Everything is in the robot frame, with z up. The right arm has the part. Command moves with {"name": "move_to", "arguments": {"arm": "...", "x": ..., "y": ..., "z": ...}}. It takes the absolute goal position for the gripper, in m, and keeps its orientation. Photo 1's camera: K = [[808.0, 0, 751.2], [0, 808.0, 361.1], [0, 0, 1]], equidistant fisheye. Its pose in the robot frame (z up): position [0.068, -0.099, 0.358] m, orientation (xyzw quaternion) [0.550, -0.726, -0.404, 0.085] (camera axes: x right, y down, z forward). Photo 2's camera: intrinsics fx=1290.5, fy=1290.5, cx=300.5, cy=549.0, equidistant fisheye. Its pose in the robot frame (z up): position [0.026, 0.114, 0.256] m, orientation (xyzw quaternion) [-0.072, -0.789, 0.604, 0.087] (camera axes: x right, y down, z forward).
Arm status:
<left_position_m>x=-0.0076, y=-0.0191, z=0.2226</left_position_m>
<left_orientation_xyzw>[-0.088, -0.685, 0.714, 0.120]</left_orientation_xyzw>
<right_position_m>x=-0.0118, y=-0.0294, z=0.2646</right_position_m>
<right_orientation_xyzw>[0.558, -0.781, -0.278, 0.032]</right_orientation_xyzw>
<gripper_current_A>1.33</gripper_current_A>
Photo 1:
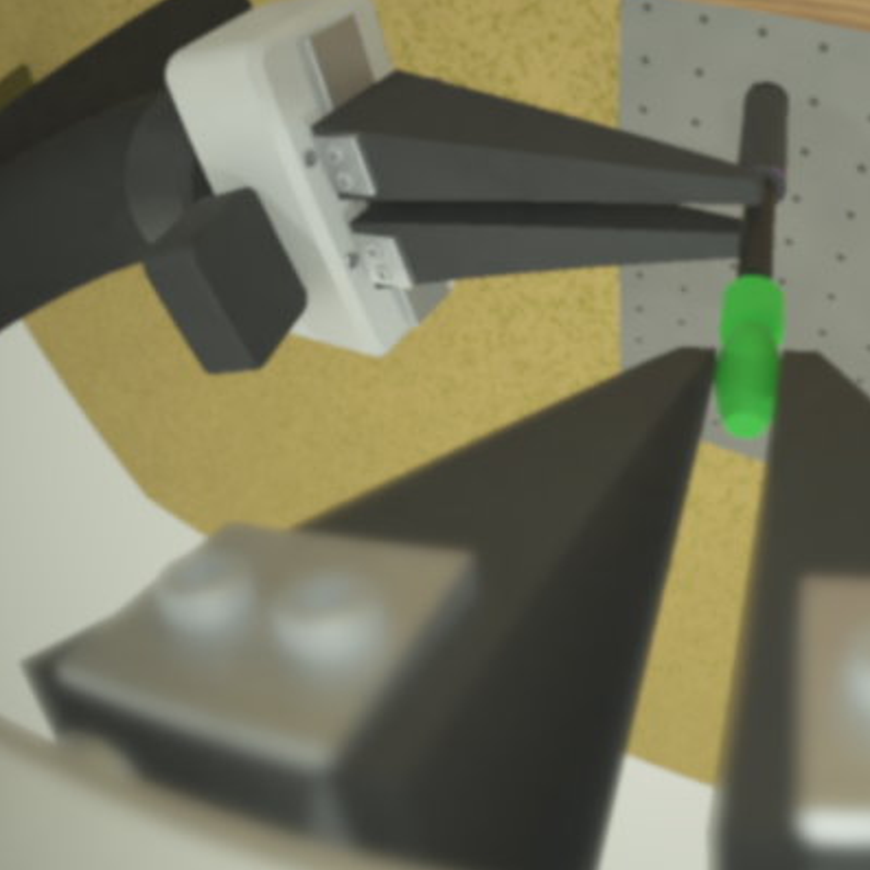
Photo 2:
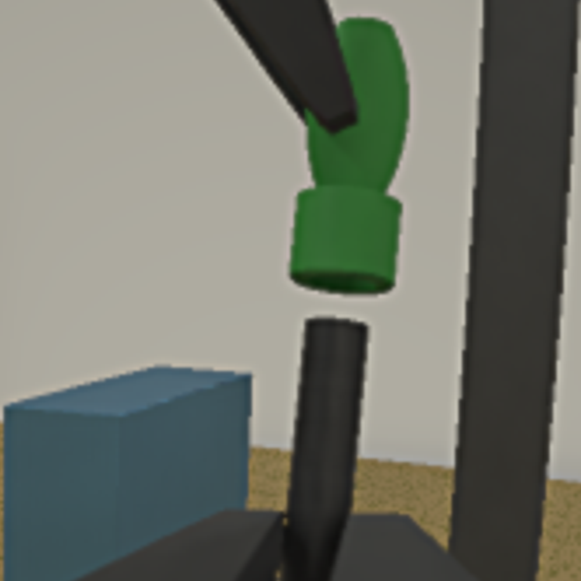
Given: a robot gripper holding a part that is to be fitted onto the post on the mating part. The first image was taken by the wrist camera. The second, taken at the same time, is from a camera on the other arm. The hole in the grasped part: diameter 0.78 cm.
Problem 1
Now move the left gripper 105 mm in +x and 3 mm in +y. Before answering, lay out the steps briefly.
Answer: Now at x=-0.0076, y=-0.0191, z=0.2226
Move by x=0.1050, y=0.0030, z=0.0000
x: -0.0076 + 0.1050 = 0.0974
y: -0.0191 + 0.0030 = -0.0161
z: 0.2226 + 0.0000 = 0.2226
So: {"name": "move_to", "arguments": {"arm": "left", "x": 0.0974, "y": -0.0161, "z": 0.2226}}
